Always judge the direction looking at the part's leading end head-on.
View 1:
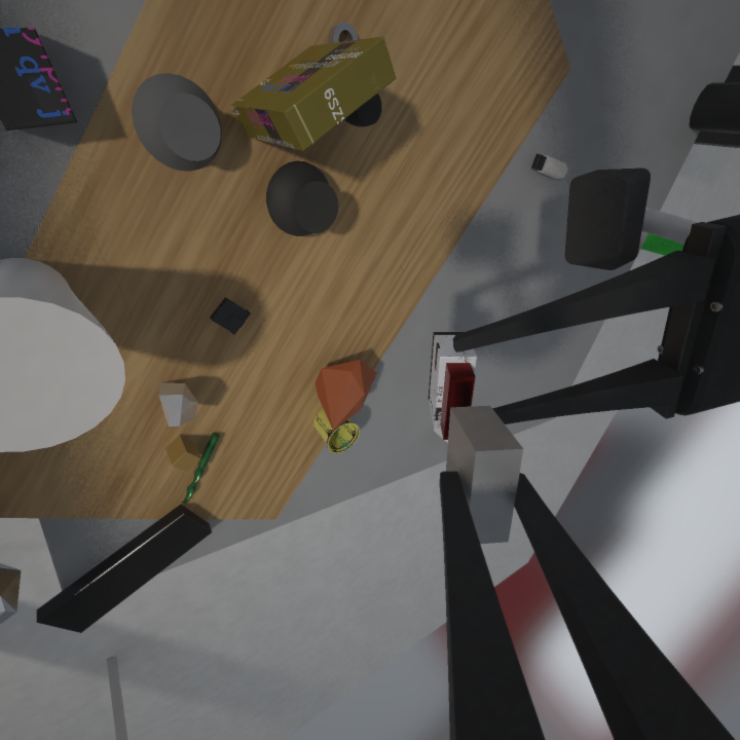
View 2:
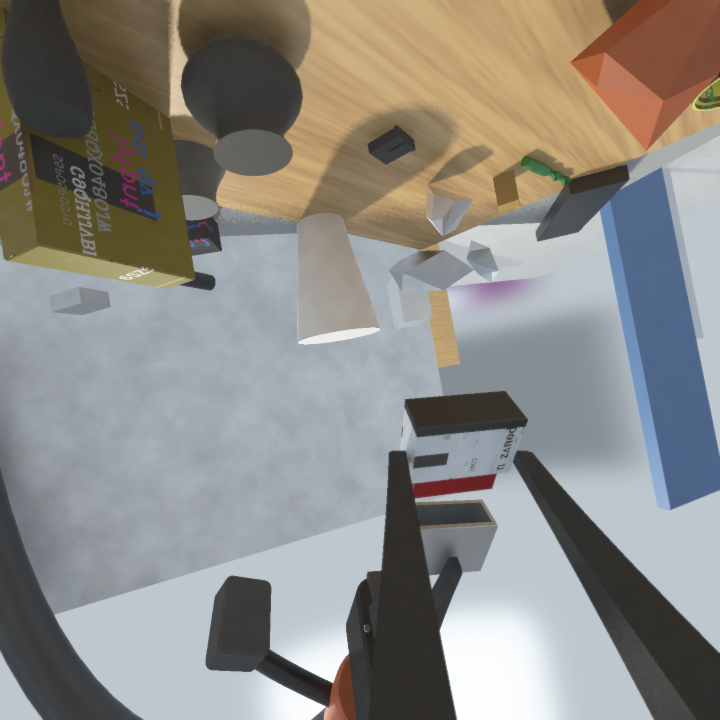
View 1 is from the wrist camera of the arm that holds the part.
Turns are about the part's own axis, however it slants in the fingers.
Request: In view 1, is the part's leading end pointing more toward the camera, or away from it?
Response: Away
